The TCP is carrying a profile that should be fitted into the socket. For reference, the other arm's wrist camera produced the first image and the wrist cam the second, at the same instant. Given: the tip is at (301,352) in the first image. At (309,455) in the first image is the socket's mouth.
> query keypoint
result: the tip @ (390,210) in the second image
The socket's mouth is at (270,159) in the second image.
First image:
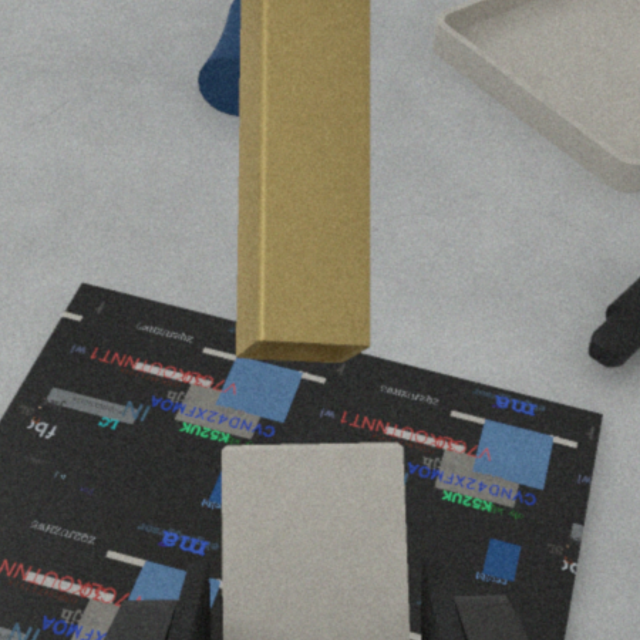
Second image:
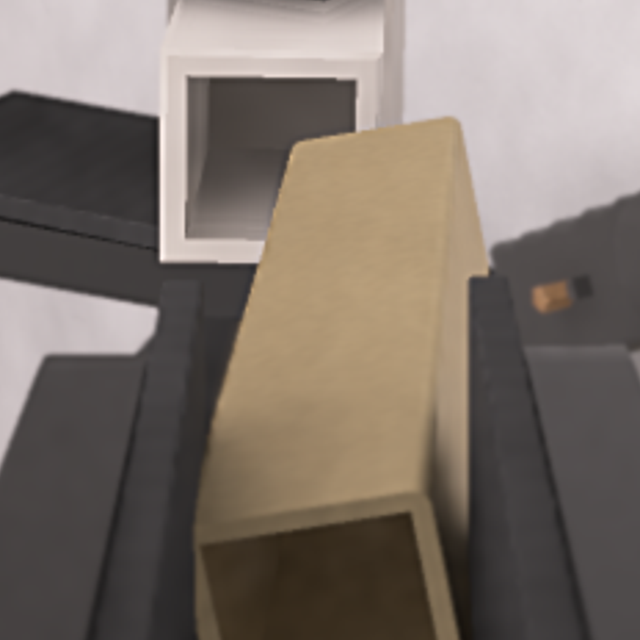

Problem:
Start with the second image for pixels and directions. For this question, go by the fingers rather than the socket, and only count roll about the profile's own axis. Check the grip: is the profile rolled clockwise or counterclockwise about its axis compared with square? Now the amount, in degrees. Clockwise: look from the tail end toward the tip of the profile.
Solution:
Counterclockwise, 10.8°

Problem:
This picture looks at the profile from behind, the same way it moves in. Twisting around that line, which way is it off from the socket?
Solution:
Counterclockwise.

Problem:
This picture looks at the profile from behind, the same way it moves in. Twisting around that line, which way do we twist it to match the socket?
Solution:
Clockwise.

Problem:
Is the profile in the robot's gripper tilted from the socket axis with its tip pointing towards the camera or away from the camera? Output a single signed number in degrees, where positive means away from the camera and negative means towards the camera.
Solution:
-1.6

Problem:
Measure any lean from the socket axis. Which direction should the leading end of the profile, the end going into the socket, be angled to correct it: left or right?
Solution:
left
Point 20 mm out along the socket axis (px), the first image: (303,218)
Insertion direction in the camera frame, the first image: [0.03, 0.98, -0.19]
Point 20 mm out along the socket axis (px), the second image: (252,266)
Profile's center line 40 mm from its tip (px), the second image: (341,523)
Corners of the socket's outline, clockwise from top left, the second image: (186,75), (356,78), (353,242), (185,239)
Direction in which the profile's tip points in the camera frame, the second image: [0.03, -0.22, 0.97]
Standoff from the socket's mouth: 10.2 mm
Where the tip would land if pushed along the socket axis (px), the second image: (390,159)
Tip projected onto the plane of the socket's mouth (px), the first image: (304,467)
